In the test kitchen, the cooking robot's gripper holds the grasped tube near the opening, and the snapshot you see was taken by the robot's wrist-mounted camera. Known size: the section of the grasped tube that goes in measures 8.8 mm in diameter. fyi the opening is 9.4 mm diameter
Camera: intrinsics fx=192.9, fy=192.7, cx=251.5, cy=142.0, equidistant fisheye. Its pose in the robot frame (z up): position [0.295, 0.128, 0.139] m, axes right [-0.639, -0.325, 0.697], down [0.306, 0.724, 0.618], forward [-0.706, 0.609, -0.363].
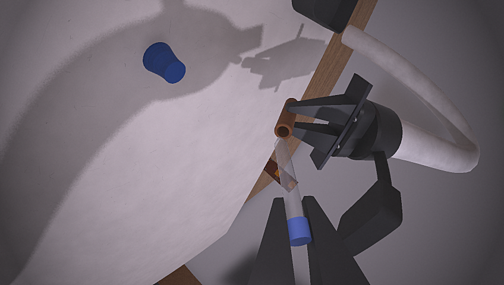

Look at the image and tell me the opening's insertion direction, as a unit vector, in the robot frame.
[-0.91, 0.00, -0.41]
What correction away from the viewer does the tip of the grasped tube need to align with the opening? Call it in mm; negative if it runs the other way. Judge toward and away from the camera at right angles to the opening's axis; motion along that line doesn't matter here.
0.9
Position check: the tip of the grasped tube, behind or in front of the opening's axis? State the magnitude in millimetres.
in front, 0.9 mm
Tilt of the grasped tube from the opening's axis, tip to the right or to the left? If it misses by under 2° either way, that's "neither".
left
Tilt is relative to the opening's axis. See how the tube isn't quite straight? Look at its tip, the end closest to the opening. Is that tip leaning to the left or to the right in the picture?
Left
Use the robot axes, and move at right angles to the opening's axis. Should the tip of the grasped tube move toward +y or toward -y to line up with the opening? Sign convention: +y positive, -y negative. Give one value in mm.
0.7
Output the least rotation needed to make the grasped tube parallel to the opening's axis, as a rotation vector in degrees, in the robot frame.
[-1, 19, 2]
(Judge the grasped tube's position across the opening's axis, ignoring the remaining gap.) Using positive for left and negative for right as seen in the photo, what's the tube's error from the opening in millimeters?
+1.2 mm
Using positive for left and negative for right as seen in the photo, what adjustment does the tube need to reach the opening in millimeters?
-1.2 mm
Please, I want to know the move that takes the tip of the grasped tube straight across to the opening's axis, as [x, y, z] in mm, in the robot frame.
[-0.5, 0.7, 1.2]
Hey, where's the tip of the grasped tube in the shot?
(279, 137)
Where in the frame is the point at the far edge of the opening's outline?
(281, 136)
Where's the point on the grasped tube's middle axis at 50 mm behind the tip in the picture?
(291, 196)
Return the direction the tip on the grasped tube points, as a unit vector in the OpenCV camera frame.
[-0.02, -0.61, 0.79]
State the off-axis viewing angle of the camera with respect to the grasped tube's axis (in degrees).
37°
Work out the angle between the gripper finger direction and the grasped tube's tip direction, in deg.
7°
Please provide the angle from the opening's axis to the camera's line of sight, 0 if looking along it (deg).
31°
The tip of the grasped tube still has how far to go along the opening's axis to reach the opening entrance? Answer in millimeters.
10.8 mm
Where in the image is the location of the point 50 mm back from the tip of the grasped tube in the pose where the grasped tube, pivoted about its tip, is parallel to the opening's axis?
(260, 189)
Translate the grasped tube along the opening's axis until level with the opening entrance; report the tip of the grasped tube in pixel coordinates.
(281, 130)
